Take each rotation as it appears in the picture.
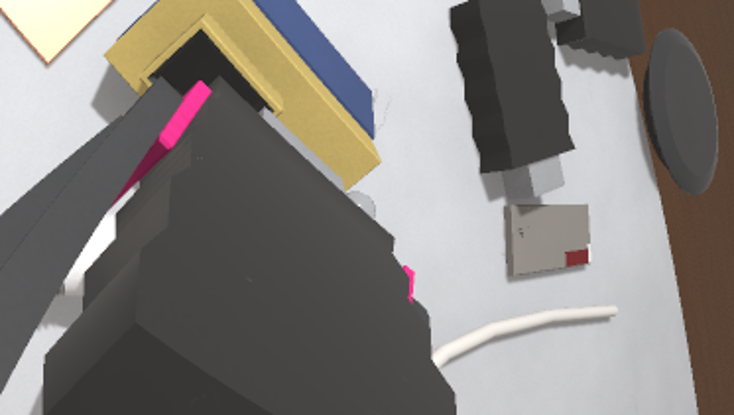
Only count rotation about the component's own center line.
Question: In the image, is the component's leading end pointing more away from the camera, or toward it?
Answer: away
